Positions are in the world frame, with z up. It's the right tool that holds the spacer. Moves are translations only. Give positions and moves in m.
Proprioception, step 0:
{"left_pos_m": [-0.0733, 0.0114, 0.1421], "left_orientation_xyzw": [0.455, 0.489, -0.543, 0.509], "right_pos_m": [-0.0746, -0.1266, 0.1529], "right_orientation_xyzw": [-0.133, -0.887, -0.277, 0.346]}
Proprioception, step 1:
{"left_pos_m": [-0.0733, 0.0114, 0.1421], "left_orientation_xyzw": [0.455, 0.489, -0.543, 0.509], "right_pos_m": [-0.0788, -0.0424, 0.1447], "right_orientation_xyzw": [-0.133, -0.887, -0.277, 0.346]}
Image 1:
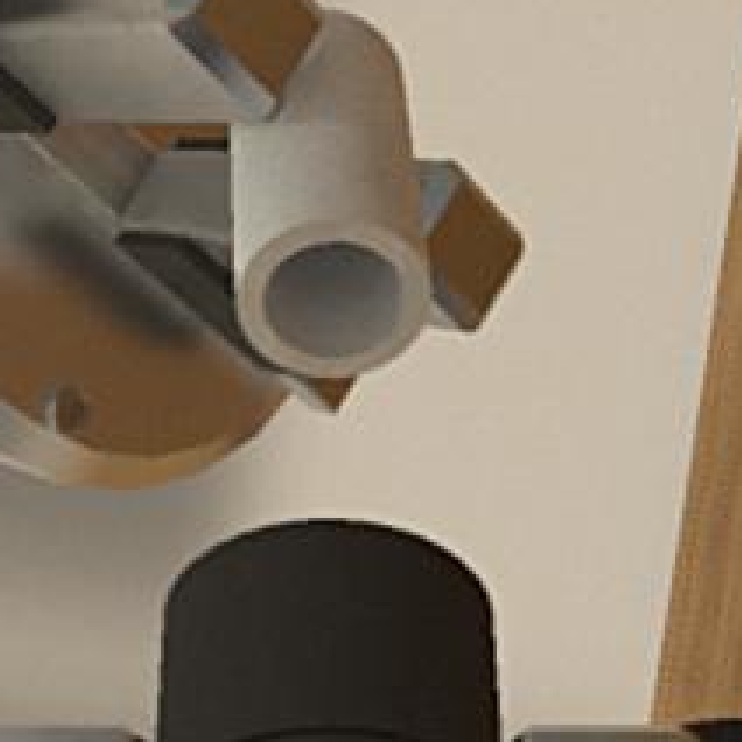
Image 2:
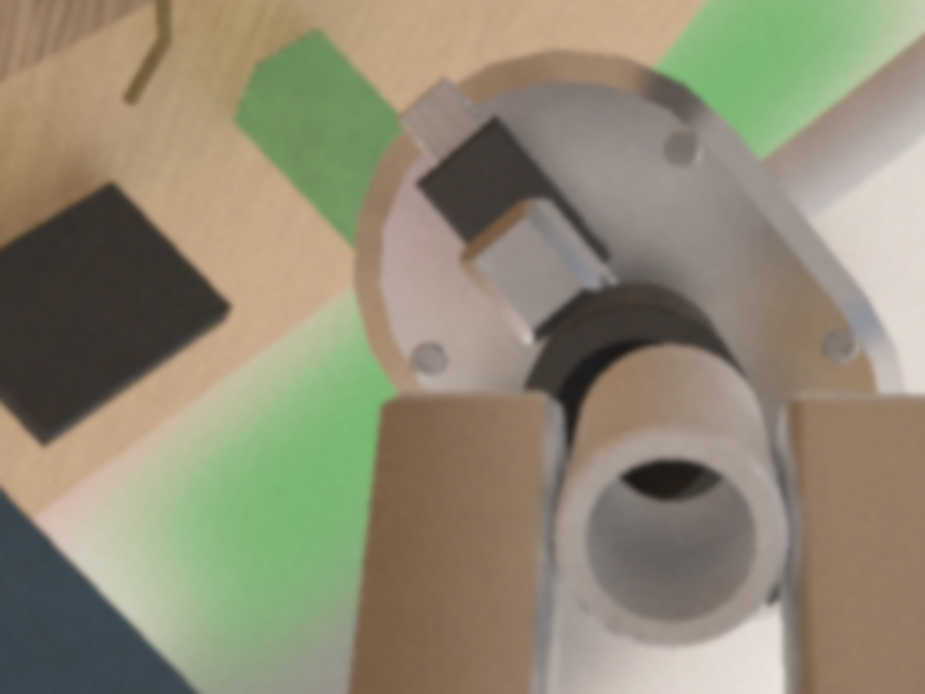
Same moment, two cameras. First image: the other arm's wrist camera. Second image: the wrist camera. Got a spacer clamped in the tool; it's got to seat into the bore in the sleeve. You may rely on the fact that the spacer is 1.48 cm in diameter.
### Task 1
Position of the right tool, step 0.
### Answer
[-0.0746, -0.1266, 0.1529]
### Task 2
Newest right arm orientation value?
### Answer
[-0.133, -0.887, -0.277, 0.346]
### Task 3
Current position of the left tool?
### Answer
[-0.0733, 0.0114, 0.1421]
